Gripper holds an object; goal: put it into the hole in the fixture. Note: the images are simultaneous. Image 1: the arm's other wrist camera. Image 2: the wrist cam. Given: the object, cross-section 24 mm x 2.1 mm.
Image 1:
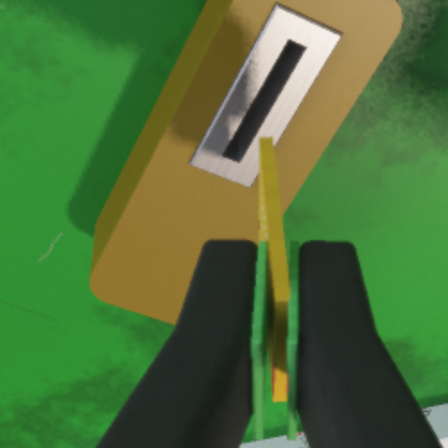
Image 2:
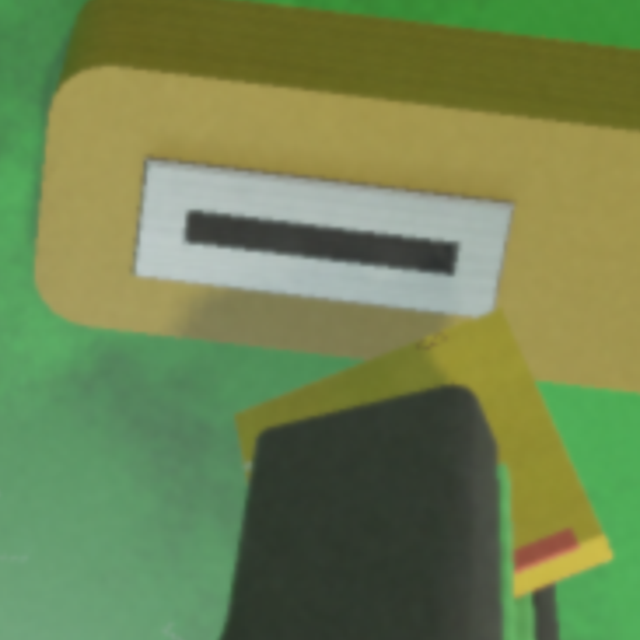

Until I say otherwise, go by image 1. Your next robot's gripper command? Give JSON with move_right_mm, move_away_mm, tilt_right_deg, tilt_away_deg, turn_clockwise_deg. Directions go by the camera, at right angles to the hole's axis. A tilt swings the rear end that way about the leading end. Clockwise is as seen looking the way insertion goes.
{"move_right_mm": 1.5, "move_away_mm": -4.1, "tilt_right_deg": 1, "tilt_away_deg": -9, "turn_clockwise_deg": 28}
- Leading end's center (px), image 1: (265, 192)
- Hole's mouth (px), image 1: (263, 103)
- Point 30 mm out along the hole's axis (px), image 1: (276, 204)
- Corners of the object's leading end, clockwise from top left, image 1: (258, 136), (272, 135), (270, 243), (258, 243)
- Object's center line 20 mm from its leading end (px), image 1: (274, 288)
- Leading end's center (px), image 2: (371, 369)
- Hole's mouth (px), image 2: (321, 242)
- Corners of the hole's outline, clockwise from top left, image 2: (186, 208), (460, 242), (454, 276), (182, 243)
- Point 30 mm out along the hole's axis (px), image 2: (319, 439)
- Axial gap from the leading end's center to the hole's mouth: 21 mm
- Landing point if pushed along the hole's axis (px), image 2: (367, 239)
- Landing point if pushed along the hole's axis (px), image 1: (257, 124)
